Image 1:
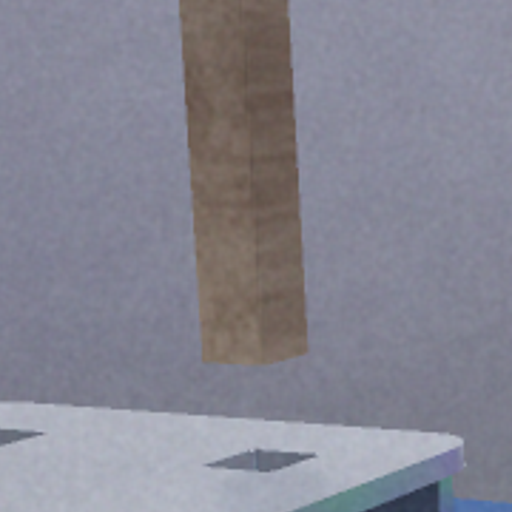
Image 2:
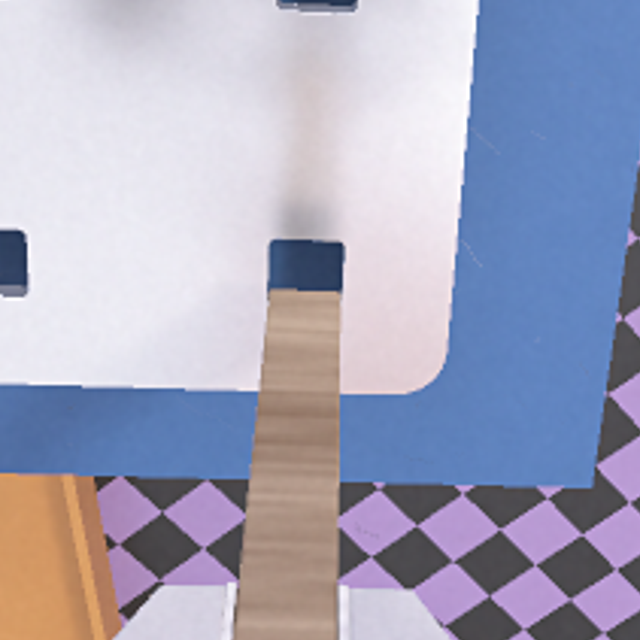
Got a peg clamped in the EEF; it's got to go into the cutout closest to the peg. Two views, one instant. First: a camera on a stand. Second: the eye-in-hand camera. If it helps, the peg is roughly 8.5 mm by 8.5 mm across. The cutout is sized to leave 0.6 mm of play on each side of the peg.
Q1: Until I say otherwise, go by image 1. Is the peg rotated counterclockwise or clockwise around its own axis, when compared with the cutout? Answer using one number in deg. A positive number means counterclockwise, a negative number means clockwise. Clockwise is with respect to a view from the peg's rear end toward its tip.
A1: 0
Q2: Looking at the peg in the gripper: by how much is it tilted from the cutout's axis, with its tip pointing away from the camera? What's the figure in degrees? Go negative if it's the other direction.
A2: 0
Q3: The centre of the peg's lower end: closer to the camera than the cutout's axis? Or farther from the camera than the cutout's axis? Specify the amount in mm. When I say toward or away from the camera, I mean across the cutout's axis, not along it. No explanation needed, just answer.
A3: 0 mm
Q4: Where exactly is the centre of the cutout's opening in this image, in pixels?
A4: (261, 459)
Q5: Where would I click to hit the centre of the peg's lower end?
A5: (256, 357)
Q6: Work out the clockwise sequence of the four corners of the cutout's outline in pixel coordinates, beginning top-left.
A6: (199, 465), (253, 448), (322, 453), (270, 472)
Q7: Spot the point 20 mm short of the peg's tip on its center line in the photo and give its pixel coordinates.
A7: (245, 179)
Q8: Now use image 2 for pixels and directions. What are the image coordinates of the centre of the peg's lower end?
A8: (303, 321)
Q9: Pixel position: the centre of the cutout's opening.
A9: (305, 274)
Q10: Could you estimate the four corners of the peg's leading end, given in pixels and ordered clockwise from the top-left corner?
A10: (269, 289), (341, 292), (337, 353), (267, 350)
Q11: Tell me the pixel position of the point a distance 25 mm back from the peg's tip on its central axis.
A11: (296, 447)
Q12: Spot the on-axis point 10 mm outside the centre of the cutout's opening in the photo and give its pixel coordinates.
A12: (304, 314)
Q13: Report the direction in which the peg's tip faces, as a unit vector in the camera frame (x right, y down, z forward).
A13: [-0.03, -0.40, 0.92]
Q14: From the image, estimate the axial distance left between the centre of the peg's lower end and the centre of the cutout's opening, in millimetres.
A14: 12
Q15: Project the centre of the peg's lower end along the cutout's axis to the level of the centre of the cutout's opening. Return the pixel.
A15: (305, 274)
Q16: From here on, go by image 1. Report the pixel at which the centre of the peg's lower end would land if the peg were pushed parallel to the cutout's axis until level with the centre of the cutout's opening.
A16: (261, 459)
